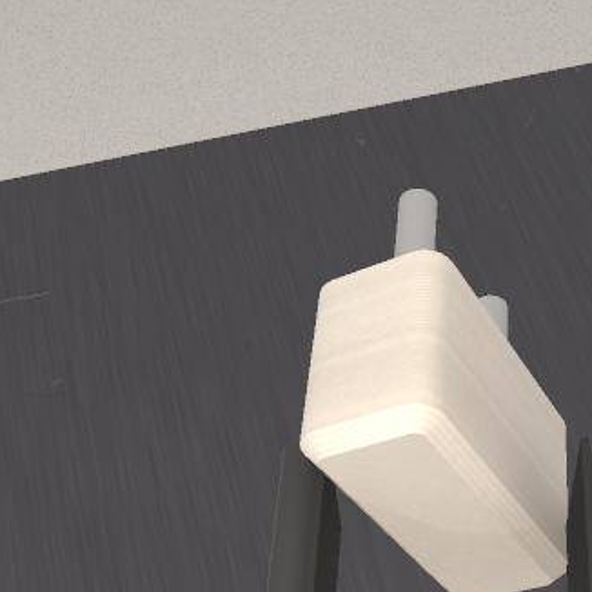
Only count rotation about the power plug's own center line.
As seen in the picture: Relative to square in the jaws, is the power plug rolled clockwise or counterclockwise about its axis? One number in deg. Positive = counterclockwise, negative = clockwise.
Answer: +28
